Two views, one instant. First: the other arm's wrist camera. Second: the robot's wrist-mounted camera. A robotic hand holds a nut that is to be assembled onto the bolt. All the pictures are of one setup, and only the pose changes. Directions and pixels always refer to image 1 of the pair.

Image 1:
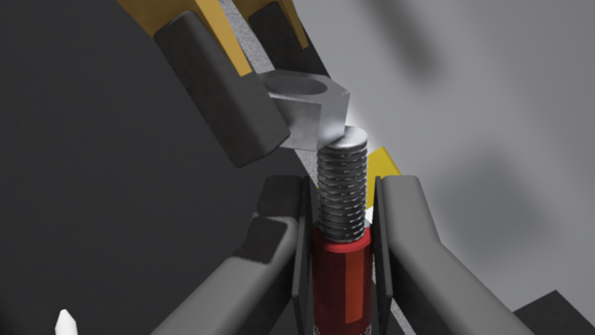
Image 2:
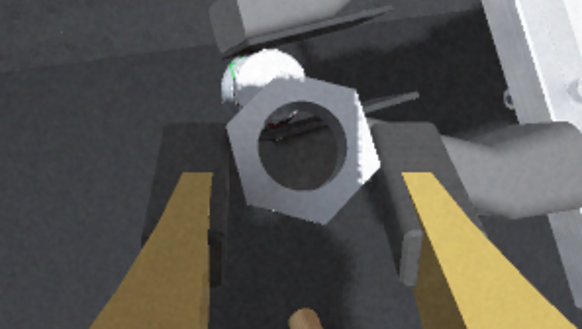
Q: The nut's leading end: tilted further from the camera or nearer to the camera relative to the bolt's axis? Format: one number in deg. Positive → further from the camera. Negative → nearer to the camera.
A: 1
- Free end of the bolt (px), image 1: x=342, y=134

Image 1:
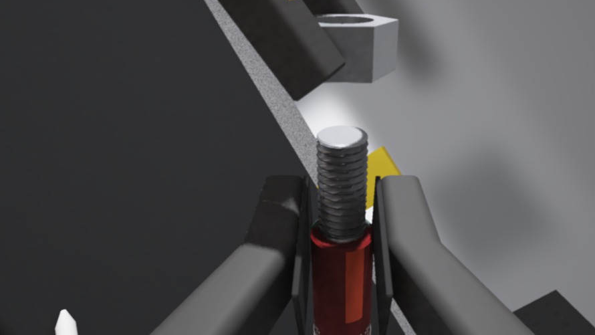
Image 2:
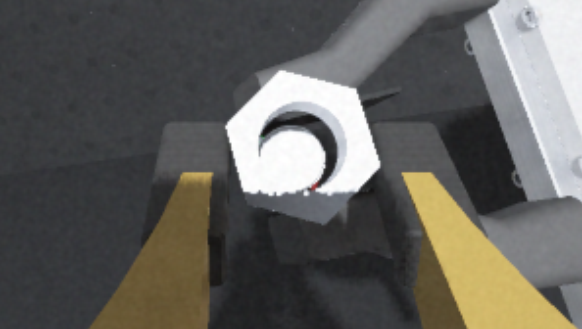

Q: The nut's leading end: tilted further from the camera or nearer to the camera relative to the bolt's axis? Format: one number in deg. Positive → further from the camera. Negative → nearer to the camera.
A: 0
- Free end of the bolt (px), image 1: x=342, y=134

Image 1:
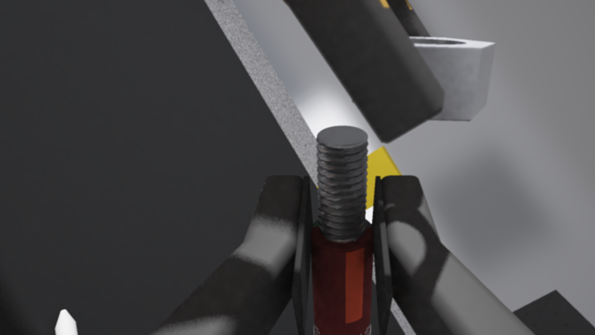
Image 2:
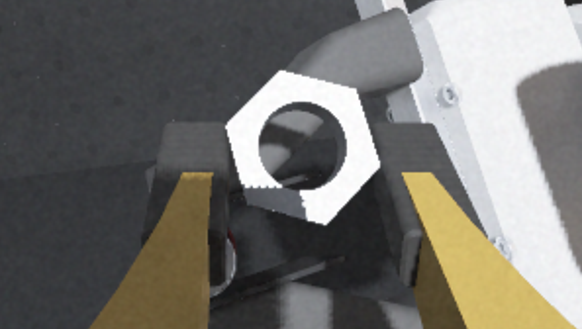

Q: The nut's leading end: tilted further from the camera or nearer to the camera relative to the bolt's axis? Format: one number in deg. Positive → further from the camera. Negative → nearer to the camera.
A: -5
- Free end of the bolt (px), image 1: x=342, y=134

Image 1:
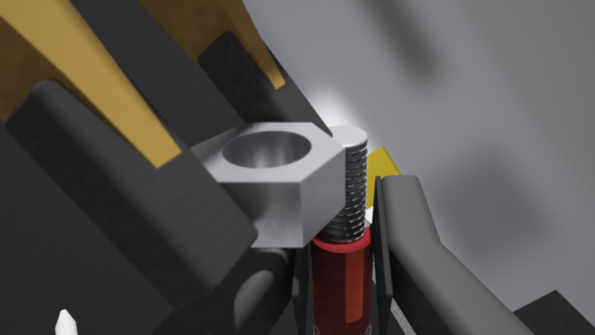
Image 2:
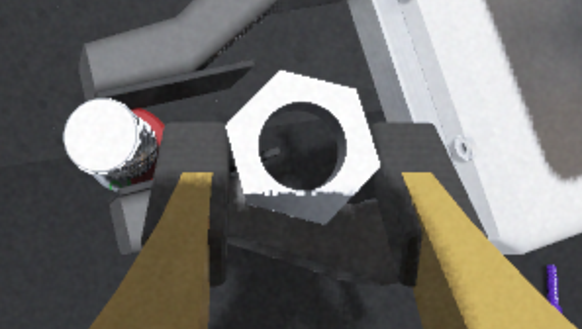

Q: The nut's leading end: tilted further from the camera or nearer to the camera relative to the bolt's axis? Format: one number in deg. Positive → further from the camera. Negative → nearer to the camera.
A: 0
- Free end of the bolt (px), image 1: x=342, y=134
